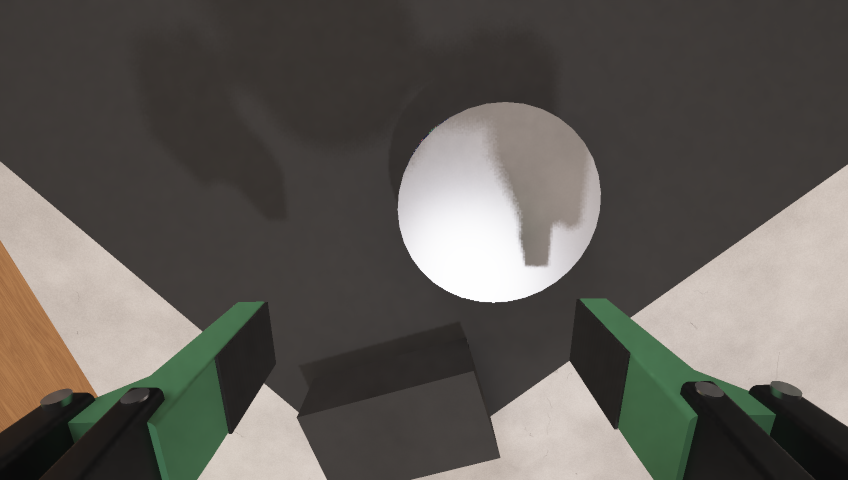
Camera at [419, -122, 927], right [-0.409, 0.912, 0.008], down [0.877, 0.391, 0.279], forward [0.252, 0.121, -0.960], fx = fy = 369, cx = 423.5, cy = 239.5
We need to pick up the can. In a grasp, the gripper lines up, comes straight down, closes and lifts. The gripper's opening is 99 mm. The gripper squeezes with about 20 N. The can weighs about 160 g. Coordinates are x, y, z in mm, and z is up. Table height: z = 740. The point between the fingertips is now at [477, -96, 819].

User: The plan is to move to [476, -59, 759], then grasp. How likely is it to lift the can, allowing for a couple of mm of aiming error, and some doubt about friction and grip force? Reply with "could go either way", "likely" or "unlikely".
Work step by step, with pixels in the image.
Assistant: Open fingertips: [391, 296] and [590, 294]
Their height above the table: 19 mm
Way in: clear.
The fingers overlap it by 16 mm from their tips.
They meet a corner or a slope.
That's too steep for friction to hold.
Answer: unlikely

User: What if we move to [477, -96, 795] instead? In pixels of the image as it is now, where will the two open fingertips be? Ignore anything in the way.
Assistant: [295, 301] and [548, 299]

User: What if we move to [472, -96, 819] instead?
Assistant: [276, 322] and [579, 319]

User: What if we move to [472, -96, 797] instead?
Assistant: [298, 294] and [555, 291]

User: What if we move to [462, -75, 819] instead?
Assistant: [349, 320] and [651, 317]
